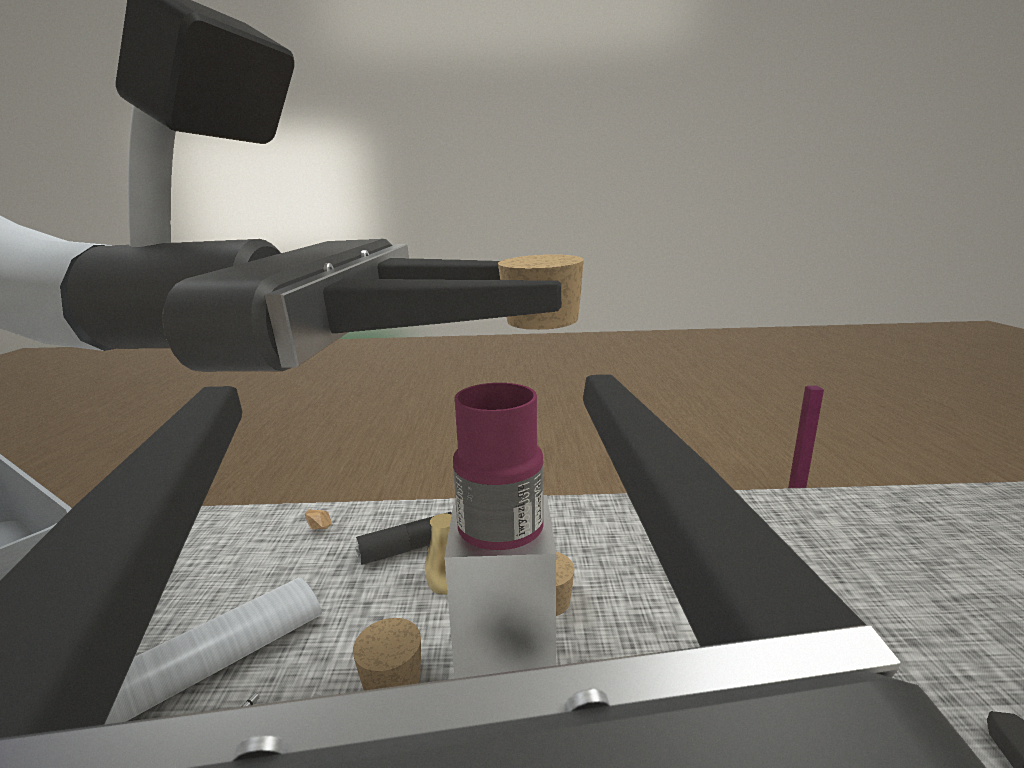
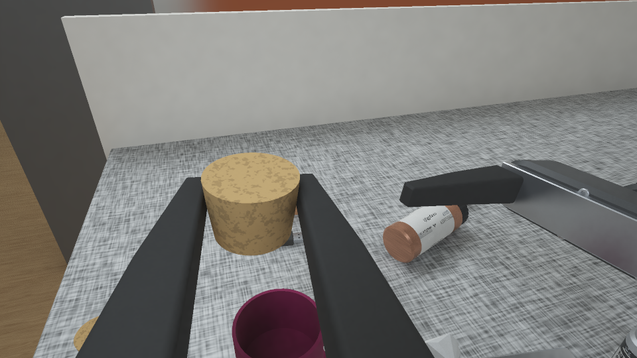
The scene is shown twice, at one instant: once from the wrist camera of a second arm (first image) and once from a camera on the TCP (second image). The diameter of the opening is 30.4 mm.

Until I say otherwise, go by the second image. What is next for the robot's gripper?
Tilt the held stopper's top 3° left, pivoting on its bottom. Move the held stopper 6.0 mm right and 18.6 mm to the near side. Then slide it straight in.
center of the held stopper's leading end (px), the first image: (542, 319)
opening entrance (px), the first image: (495, 395)
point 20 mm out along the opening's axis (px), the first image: (493, 347)
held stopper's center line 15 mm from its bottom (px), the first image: (541, 281)
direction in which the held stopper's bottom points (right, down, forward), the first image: [0.05, 0.93, 0.37]
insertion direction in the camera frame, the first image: [0.03, 0.95, 0.32]
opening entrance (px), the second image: (278, 323)
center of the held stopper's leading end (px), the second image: (253, 228)
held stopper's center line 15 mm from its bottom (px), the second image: (252, 194)
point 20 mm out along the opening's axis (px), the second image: (275, 284)
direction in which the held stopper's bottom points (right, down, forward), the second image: [-0.06, 0.85, 0.52]
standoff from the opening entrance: 29.5 mm
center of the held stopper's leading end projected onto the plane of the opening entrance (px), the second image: (259, 286)
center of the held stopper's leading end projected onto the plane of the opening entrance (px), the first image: (543, 391)
